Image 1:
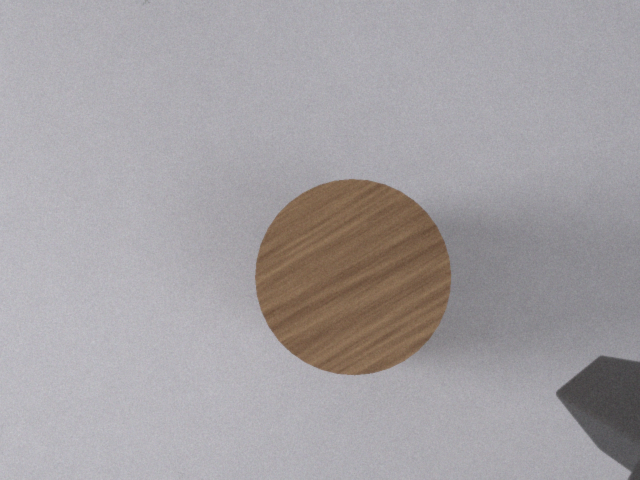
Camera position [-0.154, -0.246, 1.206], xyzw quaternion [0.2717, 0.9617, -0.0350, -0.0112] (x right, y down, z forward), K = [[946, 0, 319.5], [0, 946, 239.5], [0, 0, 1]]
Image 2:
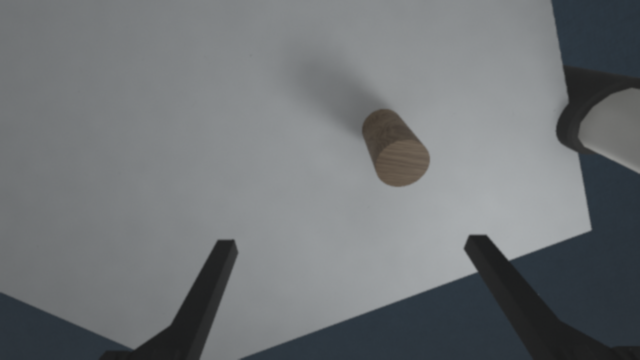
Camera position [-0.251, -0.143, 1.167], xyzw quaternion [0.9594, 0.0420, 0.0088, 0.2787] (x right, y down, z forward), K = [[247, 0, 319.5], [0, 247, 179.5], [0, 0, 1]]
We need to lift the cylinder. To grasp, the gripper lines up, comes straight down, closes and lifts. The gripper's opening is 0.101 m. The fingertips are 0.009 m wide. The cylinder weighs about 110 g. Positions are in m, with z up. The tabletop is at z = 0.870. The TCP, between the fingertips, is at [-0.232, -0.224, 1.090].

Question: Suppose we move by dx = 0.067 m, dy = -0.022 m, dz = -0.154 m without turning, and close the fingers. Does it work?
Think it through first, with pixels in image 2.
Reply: Open fingertips: [347, 152] and [446, 149]
Their height above the table: 0.066 m
Way in: clear.
The fingers overlap it by 0.027 m from their tips.
Width at the pads: 0.049 m
Once gripped, the pads press on it head-on.
Weight: about 110 g
Center of mass: [390, 144], 0.001 m horizontally from the middle of where it's gripped
The pads can hold that.
Answer: Yes.
